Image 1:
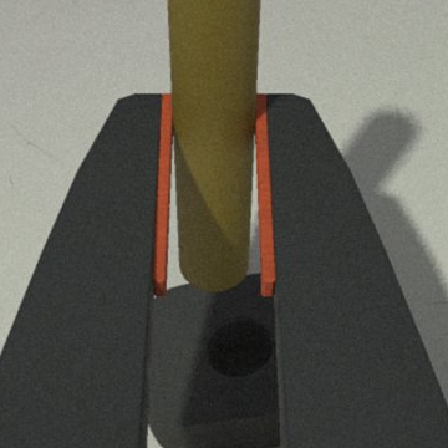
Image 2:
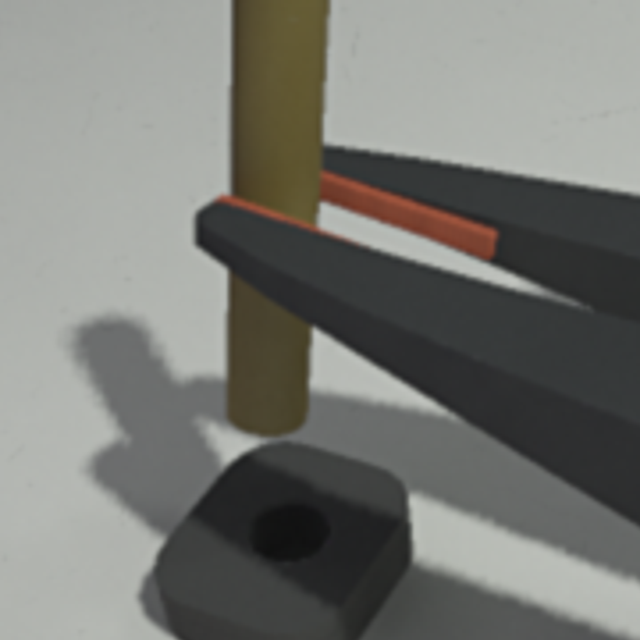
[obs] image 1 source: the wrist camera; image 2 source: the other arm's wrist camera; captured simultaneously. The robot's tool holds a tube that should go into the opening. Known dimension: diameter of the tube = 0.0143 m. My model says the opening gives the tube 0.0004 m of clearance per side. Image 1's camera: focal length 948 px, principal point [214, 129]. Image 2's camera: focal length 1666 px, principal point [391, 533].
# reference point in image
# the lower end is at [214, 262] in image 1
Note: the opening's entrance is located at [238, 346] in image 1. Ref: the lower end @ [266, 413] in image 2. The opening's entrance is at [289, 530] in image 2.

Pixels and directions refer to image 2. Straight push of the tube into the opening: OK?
No. Swing the tube's back end 10.1 degrees left and 5.3 degrees toward the camera, pivoting on its lower end. Then push it straight in.
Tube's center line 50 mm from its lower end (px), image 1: [214, 83]
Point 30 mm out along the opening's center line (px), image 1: [214, 259]
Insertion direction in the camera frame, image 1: [0.18, 0.73, 0.65]
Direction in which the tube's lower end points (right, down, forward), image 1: [0.00, 0.69, 0.72]
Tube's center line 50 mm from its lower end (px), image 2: [276, 144]
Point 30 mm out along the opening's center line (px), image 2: [267, 408]
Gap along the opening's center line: 29.1 mm
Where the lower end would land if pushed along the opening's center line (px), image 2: [288, 531]
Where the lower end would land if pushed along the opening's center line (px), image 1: [237, 346]

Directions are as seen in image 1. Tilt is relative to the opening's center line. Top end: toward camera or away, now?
toward

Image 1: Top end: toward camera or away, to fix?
away
